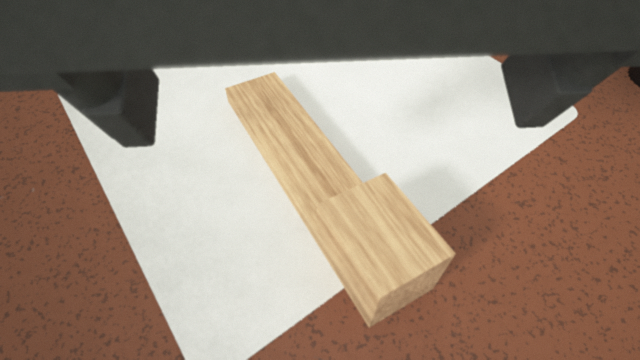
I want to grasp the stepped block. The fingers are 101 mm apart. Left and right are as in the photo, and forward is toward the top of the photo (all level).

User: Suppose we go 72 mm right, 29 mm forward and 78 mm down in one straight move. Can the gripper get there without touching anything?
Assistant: No
